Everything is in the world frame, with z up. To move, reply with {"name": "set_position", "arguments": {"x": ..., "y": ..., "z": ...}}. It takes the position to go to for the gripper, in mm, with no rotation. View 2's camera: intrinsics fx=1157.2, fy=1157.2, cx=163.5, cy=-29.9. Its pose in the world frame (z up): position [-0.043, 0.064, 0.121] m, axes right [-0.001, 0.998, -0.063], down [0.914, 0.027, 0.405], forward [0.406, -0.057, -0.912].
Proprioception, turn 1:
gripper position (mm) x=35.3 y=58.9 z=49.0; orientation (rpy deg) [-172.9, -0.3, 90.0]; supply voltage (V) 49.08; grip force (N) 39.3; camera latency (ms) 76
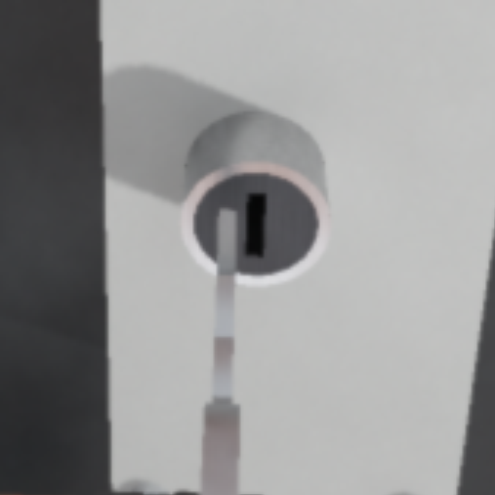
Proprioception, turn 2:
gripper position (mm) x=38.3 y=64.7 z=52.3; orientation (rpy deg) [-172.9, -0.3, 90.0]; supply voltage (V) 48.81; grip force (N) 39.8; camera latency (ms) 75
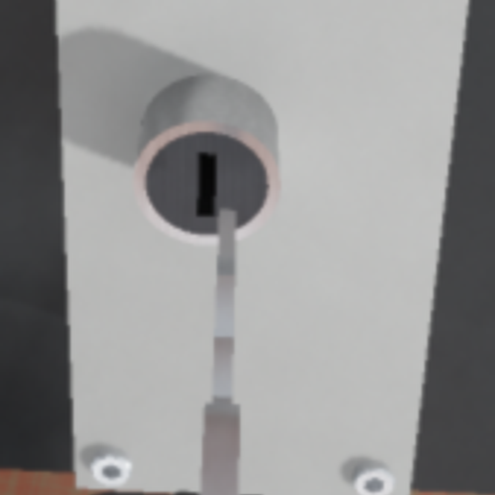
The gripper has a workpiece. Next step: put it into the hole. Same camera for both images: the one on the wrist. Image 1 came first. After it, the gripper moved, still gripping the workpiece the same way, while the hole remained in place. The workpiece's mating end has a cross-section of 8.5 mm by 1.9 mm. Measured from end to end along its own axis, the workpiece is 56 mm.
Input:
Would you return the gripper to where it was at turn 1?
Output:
{"name": "set_position", "arguments": {"x": 35.3, "y": 58.9, "z": 49.0}}

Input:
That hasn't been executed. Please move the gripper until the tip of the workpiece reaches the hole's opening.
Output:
{"name": "set_position", "arguments": {"x": 38.5, "y": 62.2, "z": 45.6}}

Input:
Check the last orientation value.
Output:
[-172.9, -0.3, 90.0]

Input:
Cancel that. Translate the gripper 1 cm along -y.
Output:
{"name": "set_position", "arguments": {"x": 38.3, "y": 54.7, "z": 52.3}}
